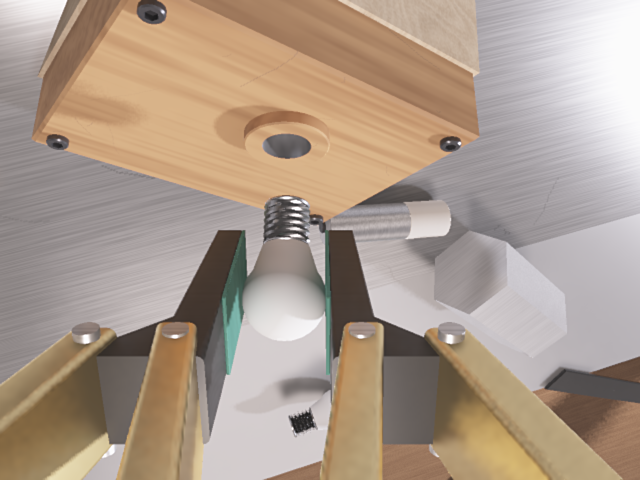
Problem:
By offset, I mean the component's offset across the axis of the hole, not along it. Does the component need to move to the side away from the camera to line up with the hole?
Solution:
No
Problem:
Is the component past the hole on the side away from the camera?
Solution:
Yes
